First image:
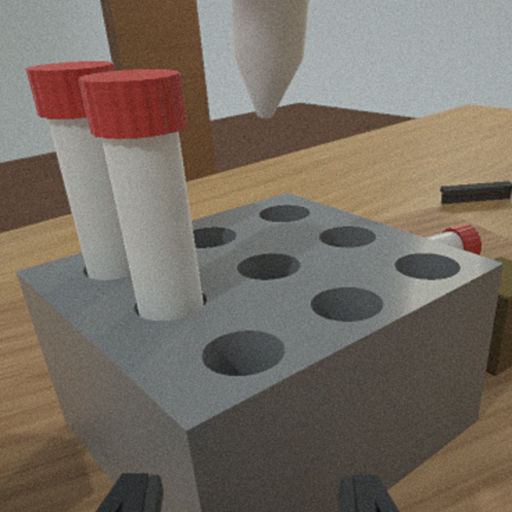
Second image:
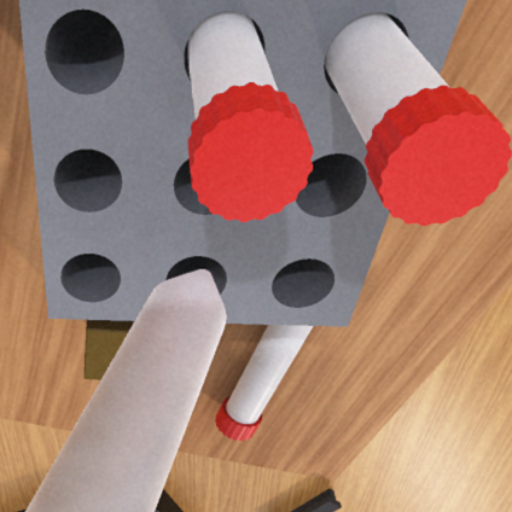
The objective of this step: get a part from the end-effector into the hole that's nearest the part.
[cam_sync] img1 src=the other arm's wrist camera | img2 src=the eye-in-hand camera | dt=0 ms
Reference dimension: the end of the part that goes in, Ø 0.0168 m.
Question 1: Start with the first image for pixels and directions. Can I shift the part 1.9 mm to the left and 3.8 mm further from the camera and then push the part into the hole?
No. Swing the part's rear end 6.1° to the left and 17.3° further from the camera, pivoting on its tip. Then make that move, and push it straight in.
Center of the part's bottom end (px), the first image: (265, 114)
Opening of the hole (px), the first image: (268, 266)
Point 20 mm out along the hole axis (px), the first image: (264, 200)
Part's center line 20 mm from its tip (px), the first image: (269, 29)
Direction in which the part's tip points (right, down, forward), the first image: [-0.10, 0.67, 0.74]
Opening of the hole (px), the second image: (208, 184)
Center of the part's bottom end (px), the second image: (203, 277)
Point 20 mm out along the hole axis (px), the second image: (213, 224)
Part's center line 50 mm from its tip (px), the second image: (132, 425)
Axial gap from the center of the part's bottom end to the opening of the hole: 43.3 mm
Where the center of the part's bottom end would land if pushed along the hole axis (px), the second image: (193, 181)
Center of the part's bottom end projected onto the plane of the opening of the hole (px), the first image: (275, 271)
